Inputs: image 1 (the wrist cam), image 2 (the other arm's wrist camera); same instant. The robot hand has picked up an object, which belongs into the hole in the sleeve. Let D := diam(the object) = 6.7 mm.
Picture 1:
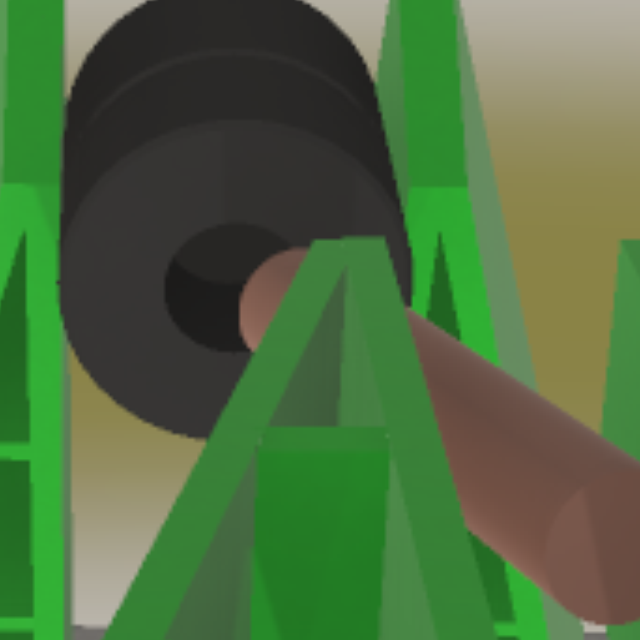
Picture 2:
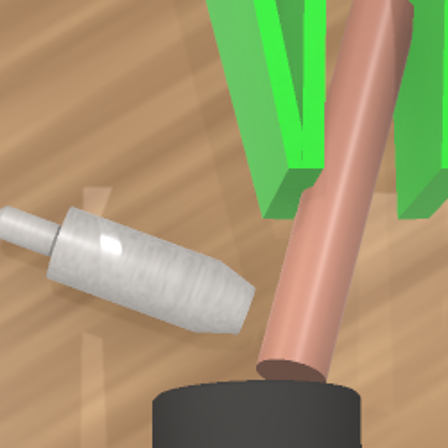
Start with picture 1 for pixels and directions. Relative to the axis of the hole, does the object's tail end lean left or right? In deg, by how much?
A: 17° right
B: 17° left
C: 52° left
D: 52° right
A
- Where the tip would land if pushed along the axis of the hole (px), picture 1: x=296, y=293
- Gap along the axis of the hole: 2 mm
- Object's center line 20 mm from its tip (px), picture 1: x=437, y=412
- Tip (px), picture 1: x=298, y=309
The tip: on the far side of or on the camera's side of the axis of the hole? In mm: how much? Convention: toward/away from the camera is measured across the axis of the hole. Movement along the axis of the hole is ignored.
1 mm to the far side
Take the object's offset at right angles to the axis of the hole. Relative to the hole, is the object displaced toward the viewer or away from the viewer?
Away from the viewer
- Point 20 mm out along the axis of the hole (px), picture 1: x=250, y=462
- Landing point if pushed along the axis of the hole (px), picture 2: x=291, y=396
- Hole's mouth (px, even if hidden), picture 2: x=255, y=396
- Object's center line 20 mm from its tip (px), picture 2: x=338, y=188
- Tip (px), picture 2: x=291, y=375
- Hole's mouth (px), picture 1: x=235, y=288
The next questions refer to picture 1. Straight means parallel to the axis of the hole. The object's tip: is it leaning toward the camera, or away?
away
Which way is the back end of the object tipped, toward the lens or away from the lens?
Toward the lens
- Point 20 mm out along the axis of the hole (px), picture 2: x=254, y=187
